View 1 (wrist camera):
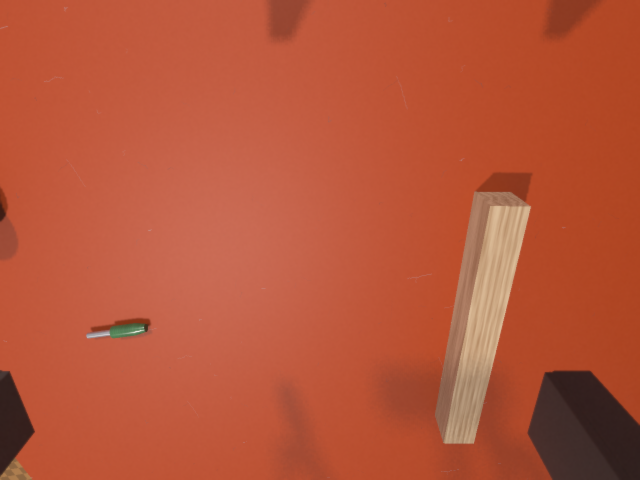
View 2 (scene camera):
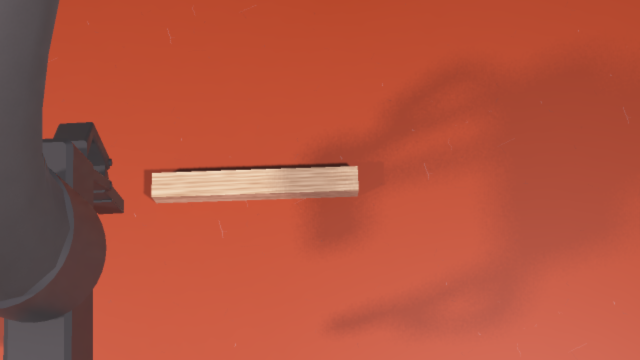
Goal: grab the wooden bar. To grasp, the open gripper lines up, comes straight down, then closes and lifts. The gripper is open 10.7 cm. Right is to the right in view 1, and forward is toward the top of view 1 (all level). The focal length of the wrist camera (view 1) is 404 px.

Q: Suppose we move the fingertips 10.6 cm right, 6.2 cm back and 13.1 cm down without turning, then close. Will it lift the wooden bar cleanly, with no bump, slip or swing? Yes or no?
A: No

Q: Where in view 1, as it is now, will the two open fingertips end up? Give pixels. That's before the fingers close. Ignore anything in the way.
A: (399, 305) and (589, 305)

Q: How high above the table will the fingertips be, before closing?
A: 2.7 cm

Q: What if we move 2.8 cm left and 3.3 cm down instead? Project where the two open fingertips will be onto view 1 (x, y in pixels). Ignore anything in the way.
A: (4, 310) and (378, 310)
